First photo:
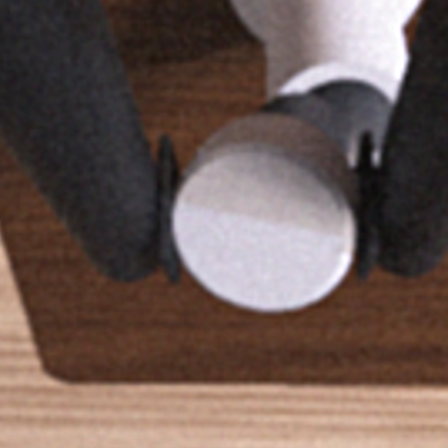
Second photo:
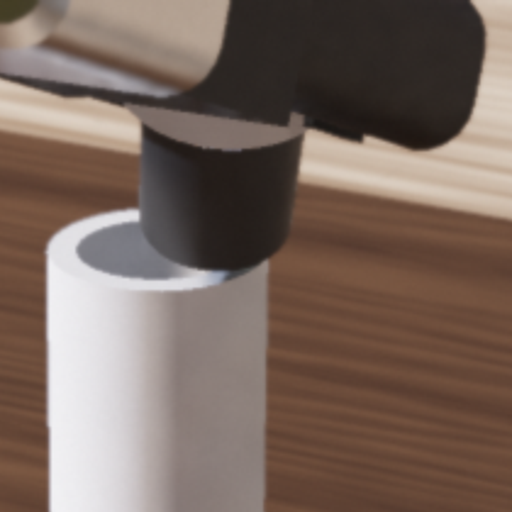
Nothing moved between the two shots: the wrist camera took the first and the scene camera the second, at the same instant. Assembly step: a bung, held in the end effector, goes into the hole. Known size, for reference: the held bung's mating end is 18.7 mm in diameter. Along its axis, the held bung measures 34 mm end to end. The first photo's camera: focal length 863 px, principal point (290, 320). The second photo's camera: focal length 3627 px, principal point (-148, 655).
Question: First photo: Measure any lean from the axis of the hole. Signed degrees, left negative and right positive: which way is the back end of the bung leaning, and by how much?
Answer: -10.0°

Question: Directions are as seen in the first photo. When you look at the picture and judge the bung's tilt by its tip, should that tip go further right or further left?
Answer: The tip should go further left.

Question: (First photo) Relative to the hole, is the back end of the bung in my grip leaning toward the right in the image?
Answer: No

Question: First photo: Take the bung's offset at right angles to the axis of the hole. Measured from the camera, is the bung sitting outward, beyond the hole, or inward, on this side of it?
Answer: Inward

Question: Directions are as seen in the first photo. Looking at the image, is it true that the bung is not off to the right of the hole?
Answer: Yes

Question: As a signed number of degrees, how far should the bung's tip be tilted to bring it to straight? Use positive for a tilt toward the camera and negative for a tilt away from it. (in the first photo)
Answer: +20.2°

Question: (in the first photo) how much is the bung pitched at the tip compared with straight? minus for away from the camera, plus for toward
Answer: -20.2°
